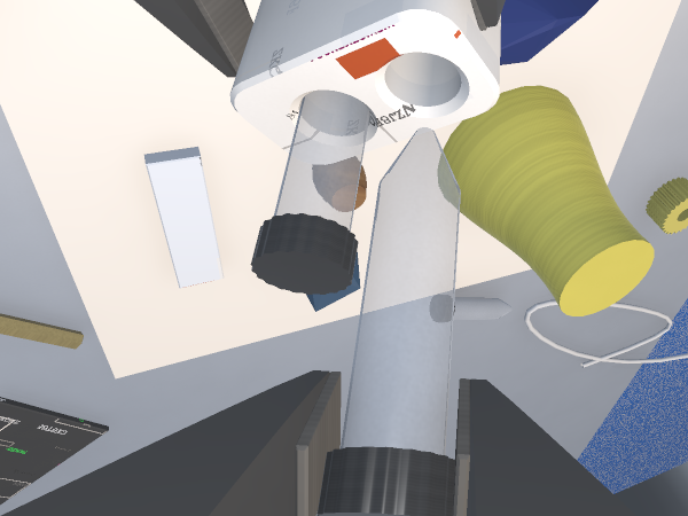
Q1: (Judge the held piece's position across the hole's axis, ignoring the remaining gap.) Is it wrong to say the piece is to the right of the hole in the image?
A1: No

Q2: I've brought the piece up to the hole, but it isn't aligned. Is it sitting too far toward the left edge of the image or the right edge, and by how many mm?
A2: The right edge, 2 mm
